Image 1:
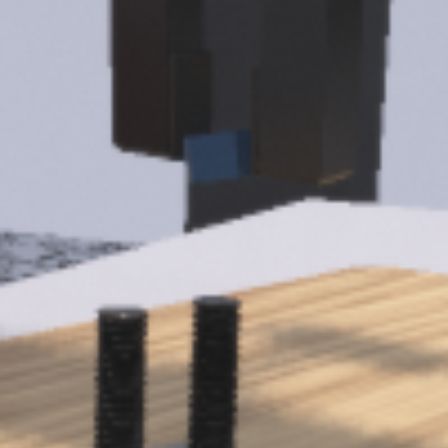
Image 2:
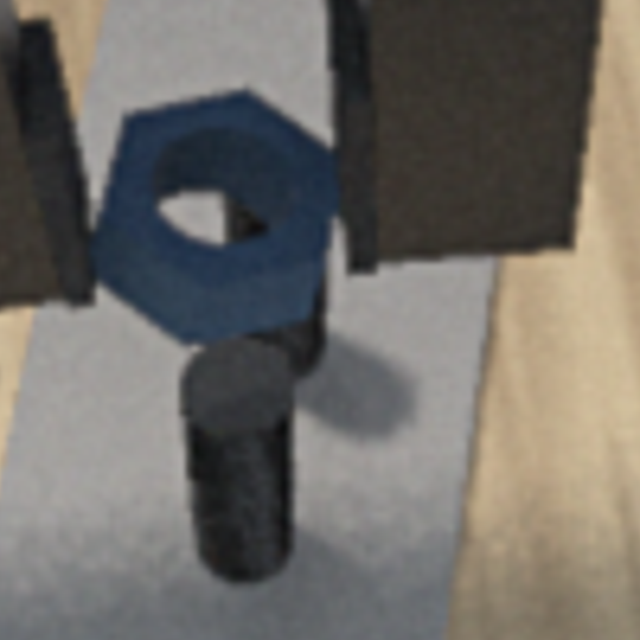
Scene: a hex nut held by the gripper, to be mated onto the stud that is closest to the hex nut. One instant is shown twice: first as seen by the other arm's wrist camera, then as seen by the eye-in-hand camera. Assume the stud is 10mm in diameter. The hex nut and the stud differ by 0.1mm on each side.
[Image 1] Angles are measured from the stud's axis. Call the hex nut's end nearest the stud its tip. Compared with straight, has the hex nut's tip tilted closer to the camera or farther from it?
Closer to the camera.
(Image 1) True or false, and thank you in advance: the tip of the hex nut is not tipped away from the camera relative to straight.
True
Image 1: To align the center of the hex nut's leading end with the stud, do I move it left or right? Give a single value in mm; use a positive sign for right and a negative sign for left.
-1.8
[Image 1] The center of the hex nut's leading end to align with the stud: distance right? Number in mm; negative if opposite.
-1.8
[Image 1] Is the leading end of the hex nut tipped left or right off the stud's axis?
Right
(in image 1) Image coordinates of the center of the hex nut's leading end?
[231, 178]
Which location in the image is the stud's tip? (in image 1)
[217, 300]
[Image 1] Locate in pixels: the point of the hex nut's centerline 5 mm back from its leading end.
[228, 151]
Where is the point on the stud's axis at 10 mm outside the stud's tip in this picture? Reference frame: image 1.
[219, 248]
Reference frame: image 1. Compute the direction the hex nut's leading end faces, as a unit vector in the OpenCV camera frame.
[0.12, 0.98, 0.16]
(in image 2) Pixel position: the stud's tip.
[236, 383]
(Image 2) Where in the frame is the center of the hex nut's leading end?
[206, 249]
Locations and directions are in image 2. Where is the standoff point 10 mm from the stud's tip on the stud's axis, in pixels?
[233, 326]
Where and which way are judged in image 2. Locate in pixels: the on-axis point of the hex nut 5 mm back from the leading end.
[217, 211]
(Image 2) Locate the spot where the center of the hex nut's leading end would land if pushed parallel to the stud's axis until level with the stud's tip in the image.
[216, 393]
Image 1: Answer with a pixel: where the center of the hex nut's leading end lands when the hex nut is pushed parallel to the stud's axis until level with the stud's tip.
[226, 301]
